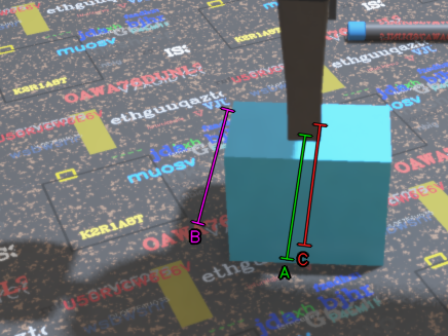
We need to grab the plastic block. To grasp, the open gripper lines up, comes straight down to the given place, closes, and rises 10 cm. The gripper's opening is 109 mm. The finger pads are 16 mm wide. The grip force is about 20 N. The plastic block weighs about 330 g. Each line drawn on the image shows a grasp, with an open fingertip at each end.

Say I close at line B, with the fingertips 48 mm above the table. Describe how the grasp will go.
The fingers miss it, and close on air.
